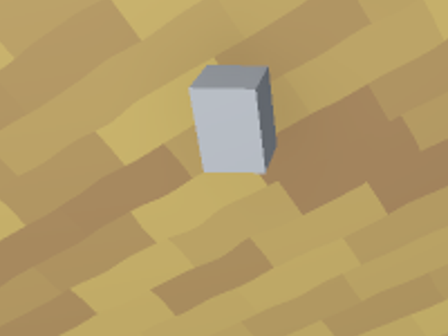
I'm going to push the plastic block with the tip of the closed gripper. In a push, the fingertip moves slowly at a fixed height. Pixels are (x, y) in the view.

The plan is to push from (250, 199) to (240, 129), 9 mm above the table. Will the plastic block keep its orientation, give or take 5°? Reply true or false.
true
